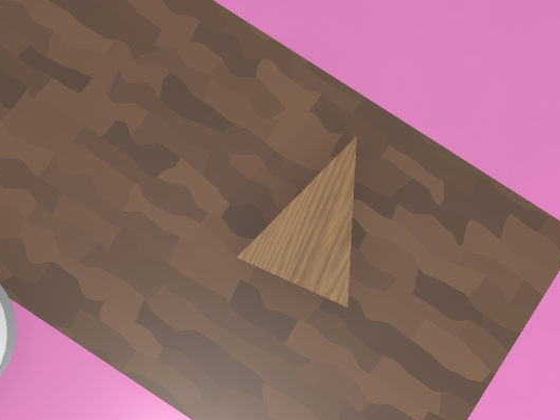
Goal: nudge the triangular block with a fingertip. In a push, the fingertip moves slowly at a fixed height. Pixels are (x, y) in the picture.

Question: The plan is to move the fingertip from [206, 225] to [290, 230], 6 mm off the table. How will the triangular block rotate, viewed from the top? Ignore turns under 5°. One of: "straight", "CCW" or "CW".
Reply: CCW
